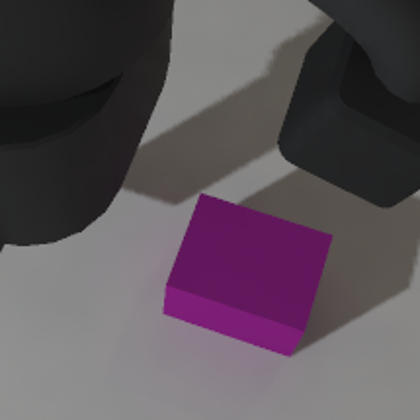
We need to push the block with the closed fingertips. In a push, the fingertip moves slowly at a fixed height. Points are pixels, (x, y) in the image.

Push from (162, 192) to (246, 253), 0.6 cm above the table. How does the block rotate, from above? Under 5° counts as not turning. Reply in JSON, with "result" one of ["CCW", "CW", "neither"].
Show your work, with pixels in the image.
In the image, it goes mostly right.
The center of mass is at (245, 275). Projected to the push's height, it's at (243, 283).
The push's line passes above the center of mass.
Pushing right, above the center of mass, turns it clockwise.
Answer: {"result": "CW"}
